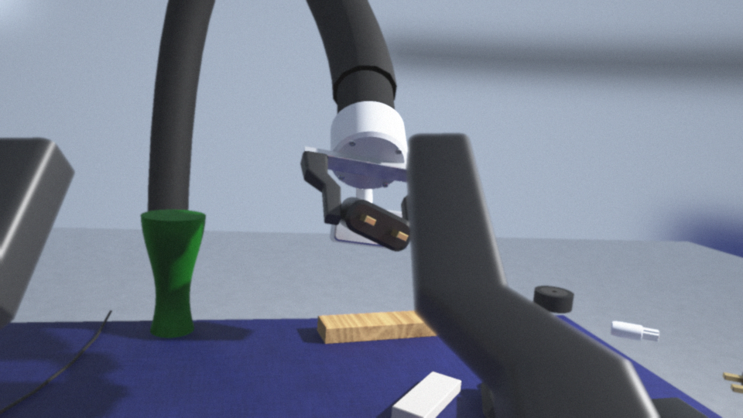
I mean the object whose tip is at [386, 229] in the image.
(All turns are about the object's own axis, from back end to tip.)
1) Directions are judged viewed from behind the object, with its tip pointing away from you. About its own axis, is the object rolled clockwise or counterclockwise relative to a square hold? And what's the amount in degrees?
counterclockwise, 17°
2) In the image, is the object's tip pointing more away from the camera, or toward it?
toward
